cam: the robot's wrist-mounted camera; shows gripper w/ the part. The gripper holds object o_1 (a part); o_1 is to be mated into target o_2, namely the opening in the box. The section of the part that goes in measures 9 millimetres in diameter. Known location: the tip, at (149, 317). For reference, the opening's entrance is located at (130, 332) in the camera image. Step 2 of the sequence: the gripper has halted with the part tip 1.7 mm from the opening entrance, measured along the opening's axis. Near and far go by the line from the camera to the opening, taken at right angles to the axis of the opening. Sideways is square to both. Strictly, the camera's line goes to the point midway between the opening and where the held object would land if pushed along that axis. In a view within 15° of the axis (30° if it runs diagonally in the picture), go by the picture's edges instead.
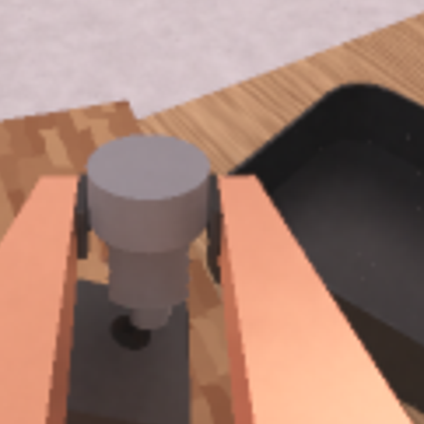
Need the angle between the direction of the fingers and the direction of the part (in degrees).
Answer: 90°

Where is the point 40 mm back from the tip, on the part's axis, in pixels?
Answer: (148, 168)

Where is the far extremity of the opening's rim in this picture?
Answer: (138, 318)

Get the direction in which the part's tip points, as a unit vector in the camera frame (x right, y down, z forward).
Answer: [-0.01, 0.93, 0.37]

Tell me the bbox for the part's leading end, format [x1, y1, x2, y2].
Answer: [130, 305, 167, 329]

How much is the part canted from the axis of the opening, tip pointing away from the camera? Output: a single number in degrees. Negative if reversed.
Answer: -4

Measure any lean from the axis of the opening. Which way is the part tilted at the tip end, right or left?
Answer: Right

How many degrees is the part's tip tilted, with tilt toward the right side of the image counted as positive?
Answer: 21°

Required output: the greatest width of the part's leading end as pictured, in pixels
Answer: 38 px

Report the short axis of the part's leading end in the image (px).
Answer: 25 px

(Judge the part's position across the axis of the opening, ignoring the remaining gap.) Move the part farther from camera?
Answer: No

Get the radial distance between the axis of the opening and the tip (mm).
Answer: 5.3 mm

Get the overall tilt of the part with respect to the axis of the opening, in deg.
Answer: 22°
